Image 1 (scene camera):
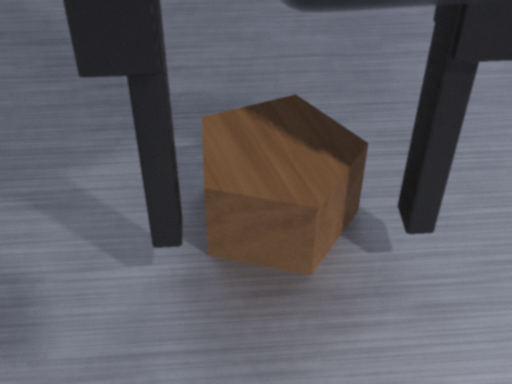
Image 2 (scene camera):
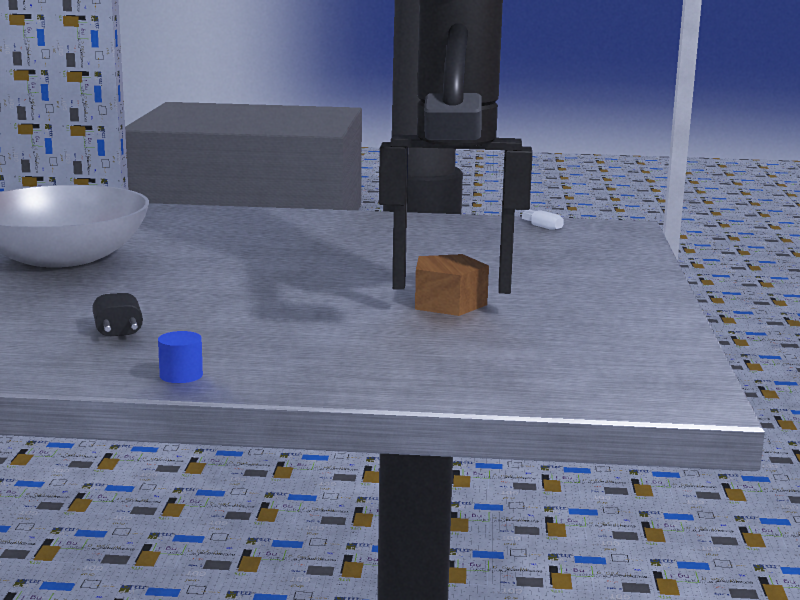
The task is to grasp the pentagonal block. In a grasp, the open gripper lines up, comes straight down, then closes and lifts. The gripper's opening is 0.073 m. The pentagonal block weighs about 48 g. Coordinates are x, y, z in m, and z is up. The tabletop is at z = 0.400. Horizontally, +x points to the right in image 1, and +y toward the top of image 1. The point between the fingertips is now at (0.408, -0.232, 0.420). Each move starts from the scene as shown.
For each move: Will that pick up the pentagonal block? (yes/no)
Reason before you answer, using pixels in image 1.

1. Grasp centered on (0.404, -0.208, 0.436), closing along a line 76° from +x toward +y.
Open fingertips: (254, 216) and (301, 81)
Their height above the table: 0.036 m
Way in: clear.
Between the pads: nothing. They close 0.003 m short of it.
Answer: no

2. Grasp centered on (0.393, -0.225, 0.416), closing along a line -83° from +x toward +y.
Open fingertips: (239, 150) and (263, 304)
Their height above the table: 0.016 m
Way in: a finger hits the pentagonal block at (256, 104).
Answer: no

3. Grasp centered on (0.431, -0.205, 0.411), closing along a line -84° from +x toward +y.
Open fingertips: (333, 128) and (373, 265)
Their height above the table: 0.011 m
Way in: clear.
The fingers overlap it by 0.022 m from their tips.
They only catch its edge, so the first finger pushes it aside.
Answer: no

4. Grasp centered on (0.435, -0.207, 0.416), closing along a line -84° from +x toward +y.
Open fingertips: (345, 121) and (388, 260)
Their height above the table: 0.016 m
Way in: clear.
The fingers overlap it by 0.018 m from their tips.
They only catch its edge, so the first finger pushes it aside.
Answer: no

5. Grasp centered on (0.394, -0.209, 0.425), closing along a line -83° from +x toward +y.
Open fingertips: (241, 104) and (265, 243)
Their height above the table: 0.025 m
Way in: clear.
The fingers overlap it by 0.008 m from their tips.
Width at the pads: 0.051 m
Once gripped, the pads press on it about 20° from head-on.
Weight: about 48 g
Center of mass: (276, 182), 0.009 m horizontally from the middle of where it's gripped
The pads can hold that.
Answer: yes

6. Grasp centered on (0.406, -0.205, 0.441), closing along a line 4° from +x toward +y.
Open fingertips: (179, 129) and (393, 119)
Their height above the table: 0.041 m
Way in: clear.
Between the pads: nothing. They close 0.008 m short of it.
Answer: no
